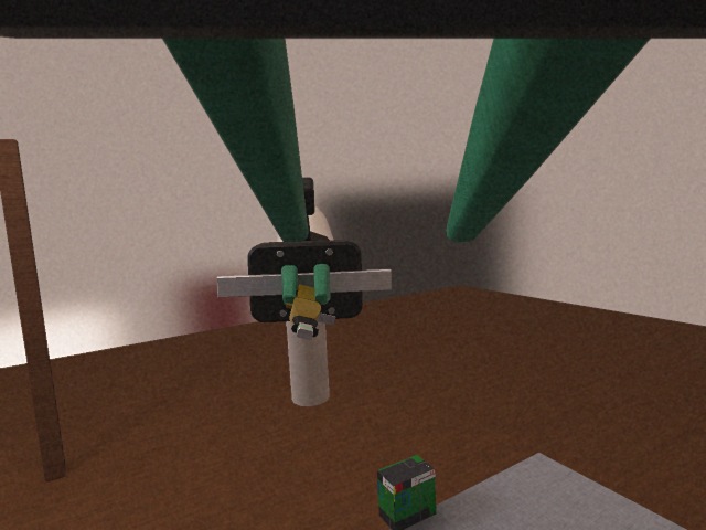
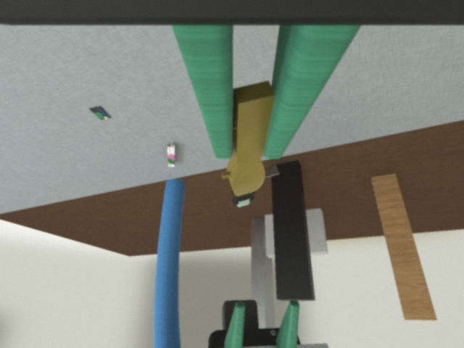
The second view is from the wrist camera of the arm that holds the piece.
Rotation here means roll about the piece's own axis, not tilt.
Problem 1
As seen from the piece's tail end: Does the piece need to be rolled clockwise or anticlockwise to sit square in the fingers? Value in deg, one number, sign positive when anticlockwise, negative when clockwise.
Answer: -17

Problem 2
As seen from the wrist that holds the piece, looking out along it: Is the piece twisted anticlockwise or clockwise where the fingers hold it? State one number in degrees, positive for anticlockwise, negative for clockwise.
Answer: 17
